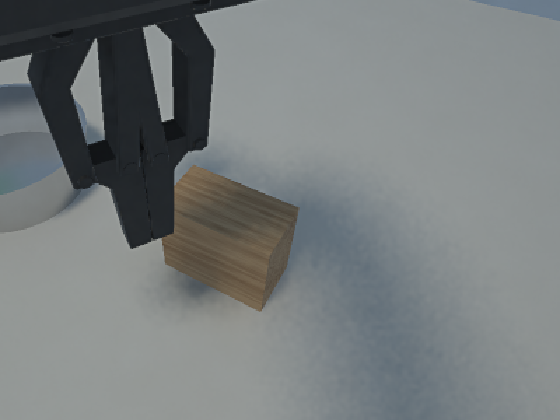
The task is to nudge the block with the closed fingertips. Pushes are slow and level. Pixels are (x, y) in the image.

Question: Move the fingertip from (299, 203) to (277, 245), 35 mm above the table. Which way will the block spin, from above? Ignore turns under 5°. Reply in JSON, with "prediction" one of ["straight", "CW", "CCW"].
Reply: {"prediction": "CW"}
